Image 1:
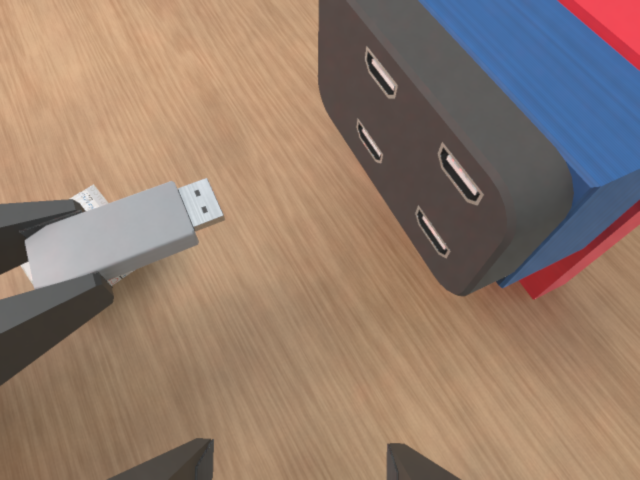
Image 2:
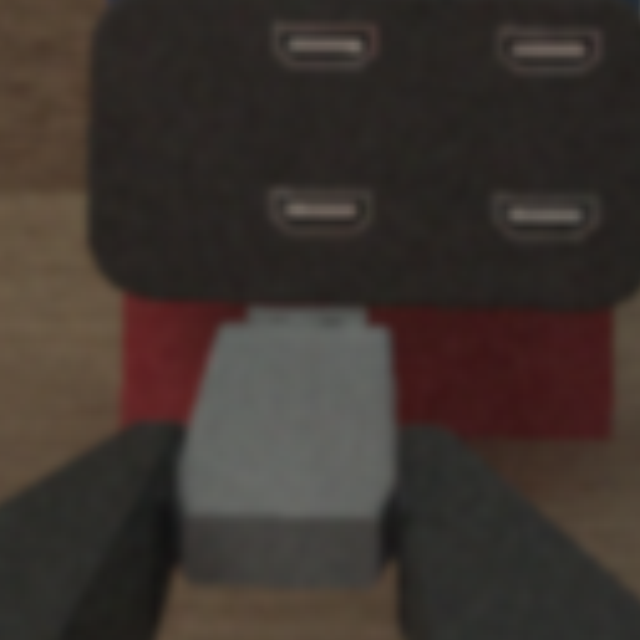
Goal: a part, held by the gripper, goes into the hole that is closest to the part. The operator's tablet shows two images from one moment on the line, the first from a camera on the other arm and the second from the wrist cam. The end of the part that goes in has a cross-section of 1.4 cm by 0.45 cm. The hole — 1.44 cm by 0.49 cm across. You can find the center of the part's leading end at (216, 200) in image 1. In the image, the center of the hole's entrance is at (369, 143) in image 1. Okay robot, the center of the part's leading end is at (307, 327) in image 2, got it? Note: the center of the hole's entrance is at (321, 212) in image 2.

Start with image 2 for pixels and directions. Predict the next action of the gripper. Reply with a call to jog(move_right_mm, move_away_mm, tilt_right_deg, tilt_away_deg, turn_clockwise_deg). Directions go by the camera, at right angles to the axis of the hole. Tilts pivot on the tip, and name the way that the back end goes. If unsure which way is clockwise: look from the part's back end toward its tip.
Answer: jog(0.0, -0.1, 0, 0, 0)
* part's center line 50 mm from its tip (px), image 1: (36, 268)
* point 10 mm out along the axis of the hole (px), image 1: (340, 153)
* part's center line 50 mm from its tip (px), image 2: (280, 550)
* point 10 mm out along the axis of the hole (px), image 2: (319, 230)
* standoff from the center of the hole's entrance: 49.9 mm
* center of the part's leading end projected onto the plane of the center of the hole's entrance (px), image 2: (321, 212)
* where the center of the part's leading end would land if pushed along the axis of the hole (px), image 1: (368, 143)
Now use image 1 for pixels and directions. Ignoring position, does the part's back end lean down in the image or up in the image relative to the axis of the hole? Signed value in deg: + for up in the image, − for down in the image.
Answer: 0
